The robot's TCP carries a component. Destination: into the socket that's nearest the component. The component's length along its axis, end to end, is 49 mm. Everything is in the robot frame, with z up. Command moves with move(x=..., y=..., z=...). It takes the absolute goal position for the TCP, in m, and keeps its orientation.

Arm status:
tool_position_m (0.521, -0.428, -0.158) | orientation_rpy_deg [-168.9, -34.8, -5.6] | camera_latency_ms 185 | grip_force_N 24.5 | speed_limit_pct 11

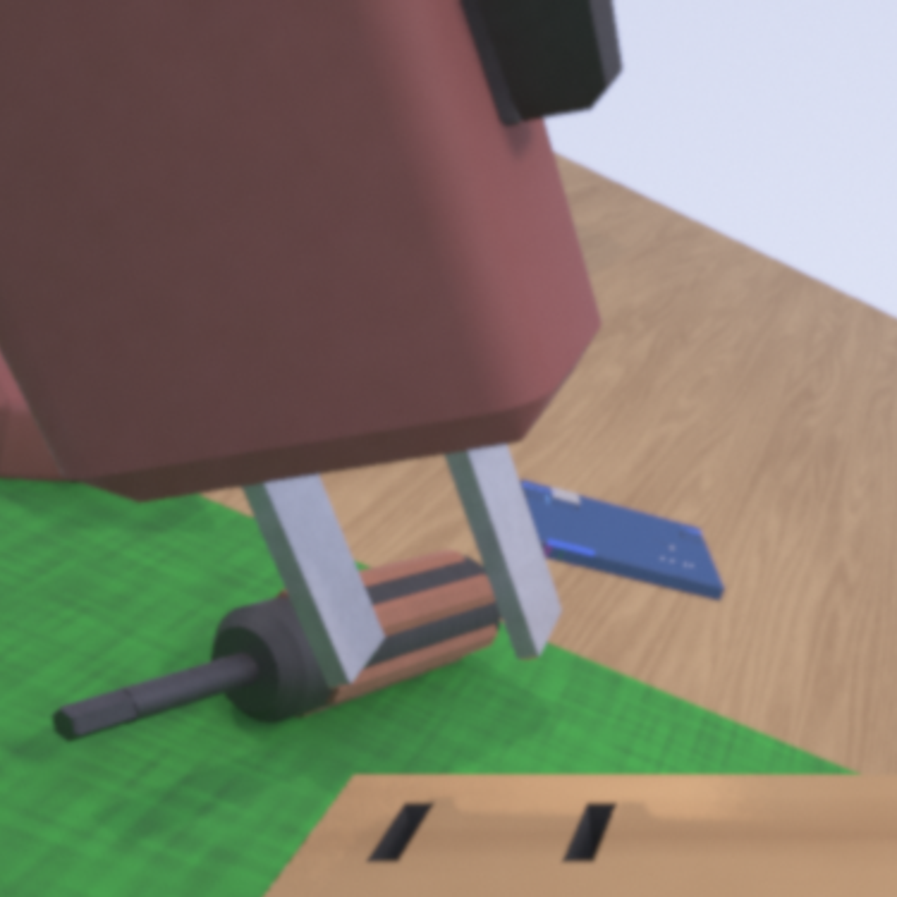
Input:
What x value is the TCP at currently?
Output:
0.521
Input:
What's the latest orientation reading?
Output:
[-168.9, -34.8, -5.6]
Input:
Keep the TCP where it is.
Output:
move(x=0.521, y=-0.428, z=-0.158)
